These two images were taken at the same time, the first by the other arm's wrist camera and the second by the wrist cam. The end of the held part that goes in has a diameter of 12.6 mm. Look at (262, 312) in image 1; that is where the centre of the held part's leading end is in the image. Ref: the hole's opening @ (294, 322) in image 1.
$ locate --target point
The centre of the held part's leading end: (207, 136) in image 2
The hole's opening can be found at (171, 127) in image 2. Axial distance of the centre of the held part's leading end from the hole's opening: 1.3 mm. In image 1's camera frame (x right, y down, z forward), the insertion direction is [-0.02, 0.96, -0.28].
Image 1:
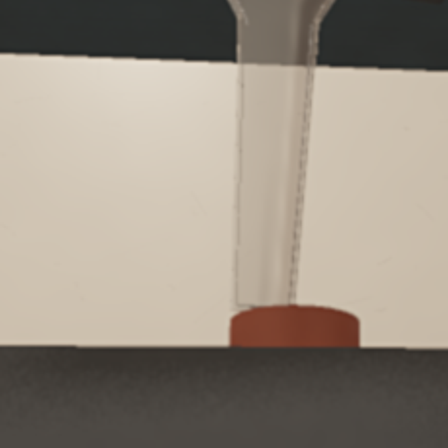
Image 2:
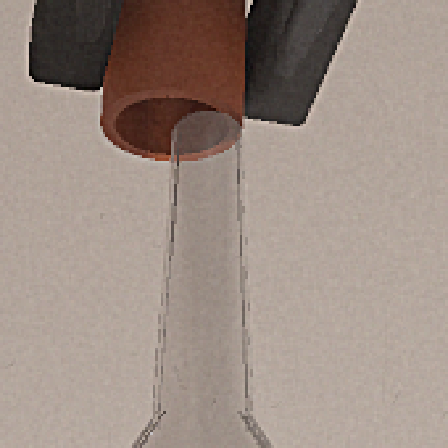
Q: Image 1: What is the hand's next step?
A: Tilt the held part's rear end 3 deg left and 14 deg farther from the camera, pivoting on its tip. Move the held part 5.0 mm right and 1.4 mm farther from the camera. Then push it straight in.
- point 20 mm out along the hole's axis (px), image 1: (294, 204)
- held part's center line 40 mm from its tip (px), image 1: (276, 58)
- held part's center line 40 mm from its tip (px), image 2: (203, 380)
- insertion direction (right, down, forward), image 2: [0.05, -0.96, 0.28]
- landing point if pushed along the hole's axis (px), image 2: (208, 128)
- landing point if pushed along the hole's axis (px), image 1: (262, 320)
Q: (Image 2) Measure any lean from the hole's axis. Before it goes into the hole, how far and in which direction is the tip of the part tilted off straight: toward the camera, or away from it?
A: 14° away from the camera
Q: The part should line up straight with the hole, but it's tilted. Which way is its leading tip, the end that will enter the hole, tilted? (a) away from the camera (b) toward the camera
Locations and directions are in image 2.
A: a
